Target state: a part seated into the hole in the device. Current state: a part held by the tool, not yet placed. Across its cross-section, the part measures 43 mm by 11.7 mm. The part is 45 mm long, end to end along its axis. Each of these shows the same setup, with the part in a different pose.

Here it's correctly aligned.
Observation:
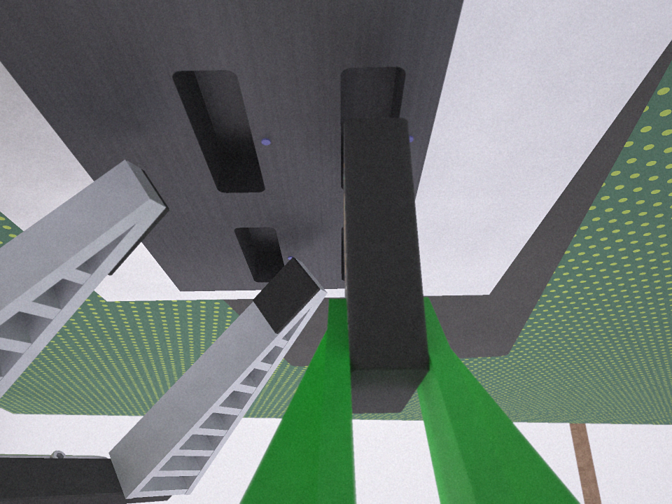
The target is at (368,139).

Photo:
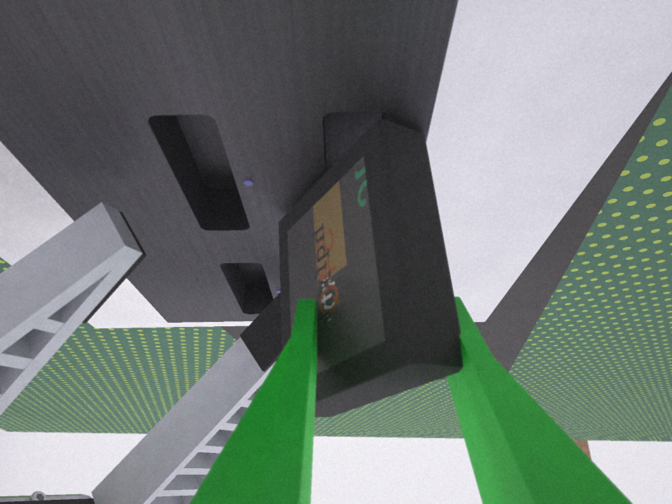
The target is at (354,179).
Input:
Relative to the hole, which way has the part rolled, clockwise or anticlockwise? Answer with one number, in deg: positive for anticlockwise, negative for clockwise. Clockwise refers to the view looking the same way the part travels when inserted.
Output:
-32
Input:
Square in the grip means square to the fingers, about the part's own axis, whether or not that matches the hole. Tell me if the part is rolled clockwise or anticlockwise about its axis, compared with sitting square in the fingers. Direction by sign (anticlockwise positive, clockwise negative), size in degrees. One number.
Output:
-32
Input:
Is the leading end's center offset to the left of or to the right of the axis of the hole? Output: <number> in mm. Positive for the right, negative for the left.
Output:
-2.3
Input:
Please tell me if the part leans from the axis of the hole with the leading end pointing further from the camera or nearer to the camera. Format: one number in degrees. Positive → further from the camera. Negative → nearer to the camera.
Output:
0
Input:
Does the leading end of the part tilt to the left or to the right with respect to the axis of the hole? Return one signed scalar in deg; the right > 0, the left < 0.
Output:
-3
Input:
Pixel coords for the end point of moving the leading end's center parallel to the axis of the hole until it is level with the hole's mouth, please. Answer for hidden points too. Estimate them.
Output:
(343,180)
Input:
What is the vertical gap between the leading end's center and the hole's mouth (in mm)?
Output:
1.1 mm

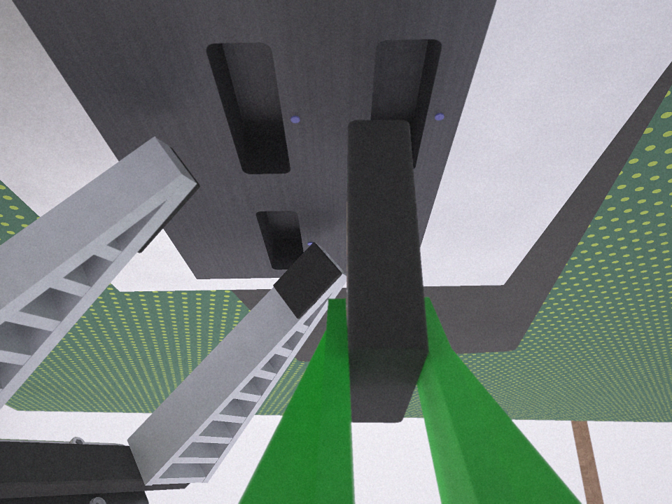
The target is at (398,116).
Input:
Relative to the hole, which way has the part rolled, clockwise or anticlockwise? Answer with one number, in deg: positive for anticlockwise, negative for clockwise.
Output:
0
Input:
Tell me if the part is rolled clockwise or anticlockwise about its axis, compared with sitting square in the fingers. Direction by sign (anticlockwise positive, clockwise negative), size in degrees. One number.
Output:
0
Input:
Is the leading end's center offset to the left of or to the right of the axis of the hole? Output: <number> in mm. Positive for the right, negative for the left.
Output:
-6.6
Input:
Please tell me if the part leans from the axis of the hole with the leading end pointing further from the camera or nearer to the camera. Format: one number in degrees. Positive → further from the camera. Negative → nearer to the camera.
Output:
7
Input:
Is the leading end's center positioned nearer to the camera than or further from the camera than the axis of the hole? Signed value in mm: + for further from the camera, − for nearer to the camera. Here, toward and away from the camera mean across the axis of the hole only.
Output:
5.4
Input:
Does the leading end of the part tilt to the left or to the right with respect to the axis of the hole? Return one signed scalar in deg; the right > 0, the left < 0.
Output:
1
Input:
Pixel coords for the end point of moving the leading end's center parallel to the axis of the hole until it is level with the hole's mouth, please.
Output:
(370,134)
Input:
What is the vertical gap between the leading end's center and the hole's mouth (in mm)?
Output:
15.2 mm

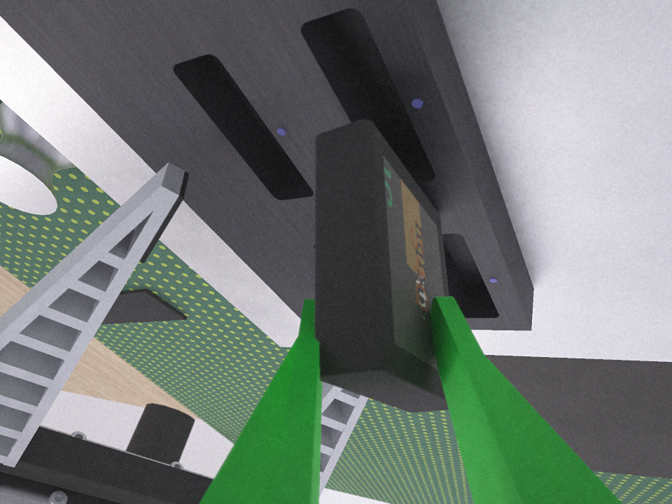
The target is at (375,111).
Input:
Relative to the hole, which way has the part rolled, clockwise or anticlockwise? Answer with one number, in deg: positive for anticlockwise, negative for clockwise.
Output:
0
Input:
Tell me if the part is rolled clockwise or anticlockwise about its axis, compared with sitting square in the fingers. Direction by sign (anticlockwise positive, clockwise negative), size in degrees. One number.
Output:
27
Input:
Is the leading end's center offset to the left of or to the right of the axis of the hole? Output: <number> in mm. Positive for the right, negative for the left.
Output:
6.0
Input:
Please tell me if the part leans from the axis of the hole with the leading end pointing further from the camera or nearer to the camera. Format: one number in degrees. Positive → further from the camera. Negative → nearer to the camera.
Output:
-6
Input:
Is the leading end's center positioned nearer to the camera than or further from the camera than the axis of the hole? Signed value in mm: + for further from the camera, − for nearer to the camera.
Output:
12.8
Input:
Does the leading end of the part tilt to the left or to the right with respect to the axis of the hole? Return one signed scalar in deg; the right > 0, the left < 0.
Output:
-16
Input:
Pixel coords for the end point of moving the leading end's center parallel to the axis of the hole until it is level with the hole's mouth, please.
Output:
(390,161)
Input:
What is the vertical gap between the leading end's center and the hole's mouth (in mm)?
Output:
6.1 mm

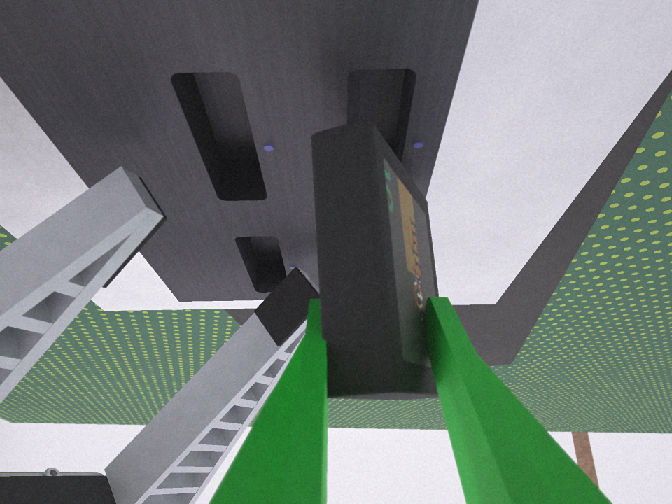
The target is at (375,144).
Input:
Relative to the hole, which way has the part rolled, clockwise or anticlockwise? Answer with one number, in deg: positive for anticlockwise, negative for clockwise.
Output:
22
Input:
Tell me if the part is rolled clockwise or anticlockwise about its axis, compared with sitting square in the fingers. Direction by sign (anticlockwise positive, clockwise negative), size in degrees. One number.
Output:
22
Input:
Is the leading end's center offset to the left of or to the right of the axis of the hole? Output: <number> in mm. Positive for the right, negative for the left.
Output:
0.0
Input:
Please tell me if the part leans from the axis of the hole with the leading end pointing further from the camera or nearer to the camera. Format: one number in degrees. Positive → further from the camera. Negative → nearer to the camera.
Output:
-8
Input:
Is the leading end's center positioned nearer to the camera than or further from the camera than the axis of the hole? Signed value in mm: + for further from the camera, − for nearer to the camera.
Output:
0.0
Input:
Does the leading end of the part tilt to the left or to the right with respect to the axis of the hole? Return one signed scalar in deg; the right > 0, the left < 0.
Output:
-2
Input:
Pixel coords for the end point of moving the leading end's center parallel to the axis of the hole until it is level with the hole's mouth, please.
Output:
(375,144)
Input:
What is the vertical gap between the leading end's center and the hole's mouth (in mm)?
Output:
7.4 mm

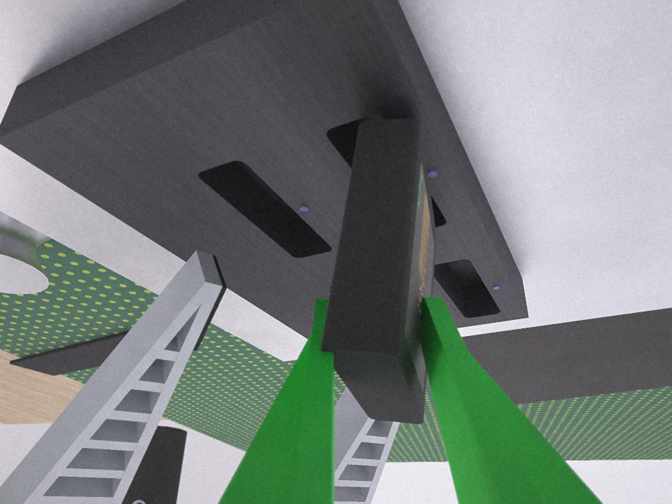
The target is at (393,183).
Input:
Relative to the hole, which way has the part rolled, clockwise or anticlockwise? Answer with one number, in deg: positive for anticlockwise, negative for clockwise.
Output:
-13
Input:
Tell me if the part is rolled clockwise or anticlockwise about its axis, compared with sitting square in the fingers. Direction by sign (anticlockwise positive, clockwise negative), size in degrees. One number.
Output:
13
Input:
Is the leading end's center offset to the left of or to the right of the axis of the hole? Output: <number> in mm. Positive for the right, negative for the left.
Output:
2.1
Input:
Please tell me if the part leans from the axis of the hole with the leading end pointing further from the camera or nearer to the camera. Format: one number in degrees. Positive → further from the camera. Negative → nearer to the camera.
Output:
1
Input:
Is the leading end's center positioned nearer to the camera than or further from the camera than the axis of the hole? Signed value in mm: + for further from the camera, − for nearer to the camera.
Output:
-1.1
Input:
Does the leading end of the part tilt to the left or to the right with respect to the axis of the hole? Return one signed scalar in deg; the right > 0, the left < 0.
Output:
7
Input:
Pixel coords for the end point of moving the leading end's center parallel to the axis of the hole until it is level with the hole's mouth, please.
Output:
(402,180)
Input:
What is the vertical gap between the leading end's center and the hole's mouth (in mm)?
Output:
2.4 mm

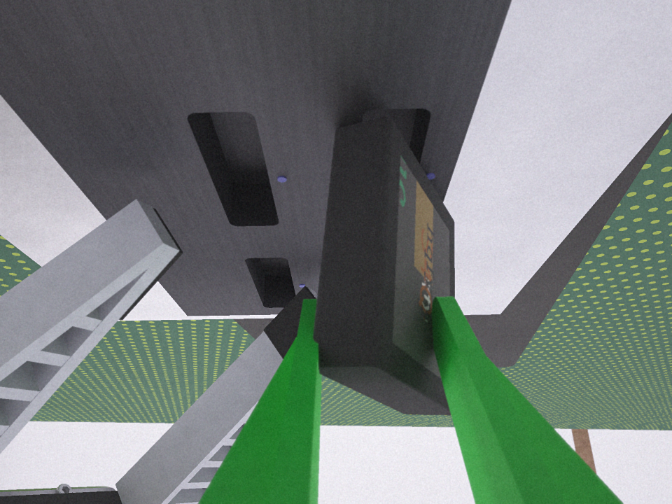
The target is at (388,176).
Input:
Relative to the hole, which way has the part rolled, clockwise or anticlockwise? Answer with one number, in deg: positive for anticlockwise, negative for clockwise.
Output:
26
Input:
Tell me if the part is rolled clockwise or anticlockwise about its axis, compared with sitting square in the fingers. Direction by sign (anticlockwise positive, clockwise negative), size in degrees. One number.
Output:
26
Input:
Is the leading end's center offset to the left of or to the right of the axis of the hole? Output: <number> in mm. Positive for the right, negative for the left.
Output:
2.8
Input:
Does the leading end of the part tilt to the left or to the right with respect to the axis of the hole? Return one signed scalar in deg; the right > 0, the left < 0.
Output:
6
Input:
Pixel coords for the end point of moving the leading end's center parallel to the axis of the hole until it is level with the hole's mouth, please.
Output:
(401,176)
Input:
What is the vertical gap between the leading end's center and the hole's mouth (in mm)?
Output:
1.5 mm

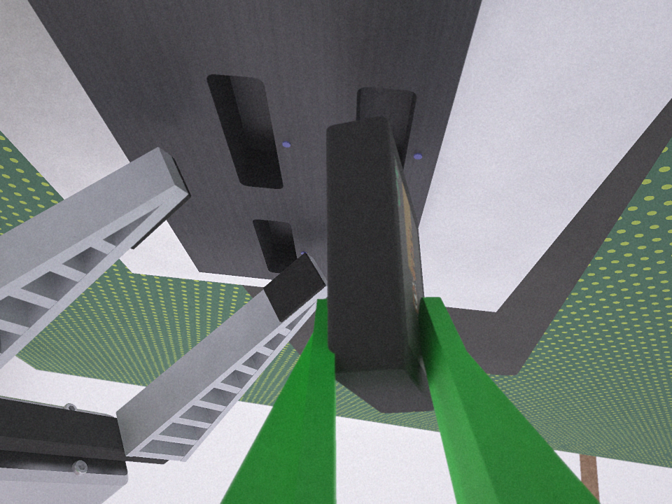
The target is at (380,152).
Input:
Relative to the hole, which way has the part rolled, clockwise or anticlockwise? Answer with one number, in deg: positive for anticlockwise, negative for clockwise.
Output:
15
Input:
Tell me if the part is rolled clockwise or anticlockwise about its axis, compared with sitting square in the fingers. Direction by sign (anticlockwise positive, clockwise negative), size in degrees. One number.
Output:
15
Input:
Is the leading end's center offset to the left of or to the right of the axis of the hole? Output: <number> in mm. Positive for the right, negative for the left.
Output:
0.2
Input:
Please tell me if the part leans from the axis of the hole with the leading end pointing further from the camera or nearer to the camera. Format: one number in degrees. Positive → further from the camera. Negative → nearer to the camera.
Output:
0
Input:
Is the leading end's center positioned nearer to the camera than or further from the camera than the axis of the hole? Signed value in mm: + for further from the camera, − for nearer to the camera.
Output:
-8.9
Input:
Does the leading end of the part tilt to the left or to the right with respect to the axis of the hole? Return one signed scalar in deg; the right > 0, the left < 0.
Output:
-8
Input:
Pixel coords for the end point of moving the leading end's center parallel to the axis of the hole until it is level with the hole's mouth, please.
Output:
(383,128)
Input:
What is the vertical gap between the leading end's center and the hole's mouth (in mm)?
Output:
14.2 mm
